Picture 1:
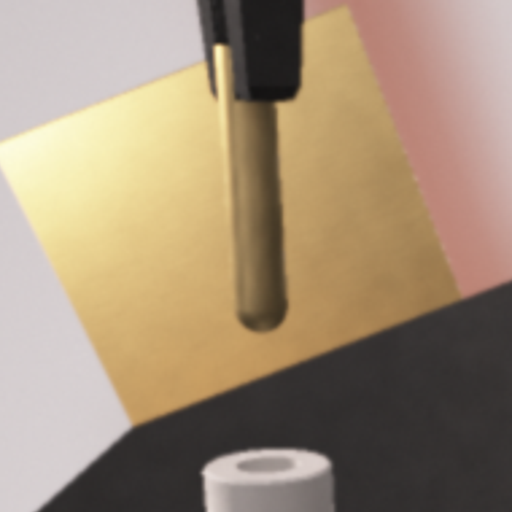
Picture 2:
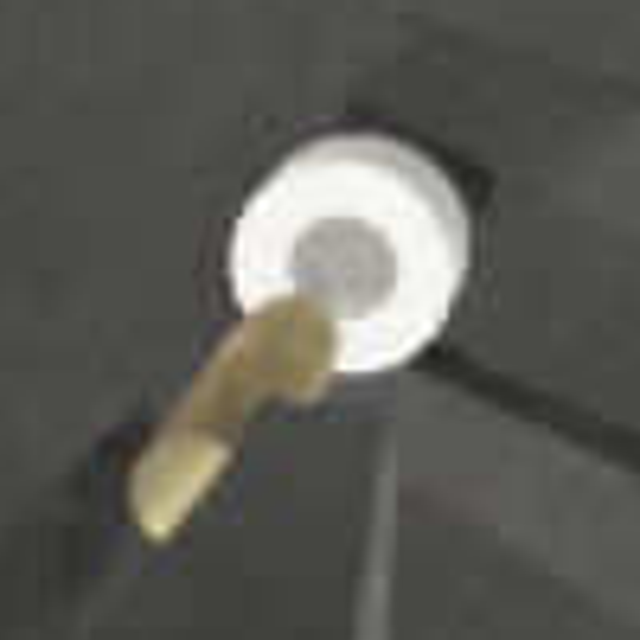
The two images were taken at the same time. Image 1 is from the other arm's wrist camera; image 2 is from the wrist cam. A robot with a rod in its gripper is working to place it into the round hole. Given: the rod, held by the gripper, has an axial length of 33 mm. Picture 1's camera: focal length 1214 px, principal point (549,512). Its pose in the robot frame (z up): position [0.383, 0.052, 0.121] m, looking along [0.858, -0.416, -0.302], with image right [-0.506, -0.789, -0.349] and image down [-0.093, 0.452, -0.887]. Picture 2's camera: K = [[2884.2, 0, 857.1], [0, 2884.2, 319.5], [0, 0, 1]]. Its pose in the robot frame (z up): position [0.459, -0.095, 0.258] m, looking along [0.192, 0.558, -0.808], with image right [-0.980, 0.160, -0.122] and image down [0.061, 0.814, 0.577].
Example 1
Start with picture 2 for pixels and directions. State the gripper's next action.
It's lined up and straight, so slide it straight in.

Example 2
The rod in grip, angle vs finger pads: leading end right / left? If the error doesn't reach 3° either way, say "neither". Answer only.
neither
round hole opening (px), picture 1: (268,464)
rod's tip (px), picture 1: (262,332)
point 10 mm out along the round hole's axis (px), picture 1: (263,388)
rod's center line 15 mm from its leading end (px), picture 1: (254,208)
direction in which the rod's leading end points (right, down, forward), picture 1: [-0.01, 0.95, 0.30]
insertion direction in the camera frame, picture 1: [-0.01, 0.95, 0.30]
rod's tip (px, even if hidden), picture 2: (299,328)
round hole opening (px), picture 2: (343,268)
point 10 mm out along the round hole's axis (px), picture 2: (318,305)
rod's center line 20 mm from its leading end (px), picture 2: (238,420)
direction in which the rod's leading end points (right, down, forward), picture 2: [0.00, -0.27, 0.96]
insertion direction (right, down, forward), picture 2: [0.00, -0.27, 0.96]
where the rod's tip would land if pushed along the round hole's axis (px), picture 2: (342,263)
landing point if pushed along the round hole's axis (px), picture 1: (270,464)
